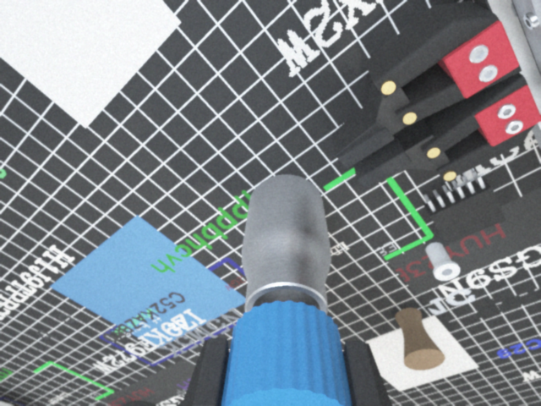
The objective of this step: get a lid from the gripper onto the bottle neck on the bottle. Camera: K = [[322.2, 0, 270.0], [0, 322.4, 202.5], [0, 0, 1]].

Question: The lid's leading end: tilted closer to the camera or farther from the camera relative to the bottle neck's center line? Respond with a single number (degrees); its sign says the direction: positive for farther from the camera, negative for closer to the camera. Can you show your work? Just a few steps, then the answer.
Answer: If it were straight, the lid would be seen about 58° from end-on
It's seen about 53° from end-on
Its rear end leans 58 - 53 = 5° closer to the camera, so its leading end points farther from the camera
Answer: 5
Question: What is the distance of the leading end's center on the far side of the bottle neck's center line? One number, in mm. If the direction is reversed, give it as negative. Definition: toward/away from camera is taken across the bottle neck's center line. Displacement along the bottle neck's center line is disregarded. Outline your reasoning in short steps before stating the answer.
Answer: Leading end at [285, 338], bottle neck at [286, 312]
Gap along the axis ≈ 11.5 mm
Pushed straight on, it lands at [285, 311]
Its miss has a component of 0.2 px closer to the camera
Scale that way ≈ 1.58 px/mm
Offset = 0.2 / 1.58 = 0.1 mm
Answer: -0.1
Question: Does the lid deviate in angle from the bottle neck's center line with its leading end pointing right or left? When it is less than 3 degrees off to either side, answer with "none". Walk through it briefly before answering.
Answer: Leading end at [285, 338]
20 mm back along its center line: [286, 393]
If it were straight, that would be at [285, 396]
The difference has a component of 0.4 px right
At about 3.18 px/mm, that's 0.4 / 3.18 = 0.1 mm
Its rear end leans asin(0.1 / 20) = 0° that way
Answer: none
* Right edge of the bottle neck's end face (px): [326, 312]
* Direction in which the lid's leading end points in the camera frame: [0.03, -0.50, 0.86]
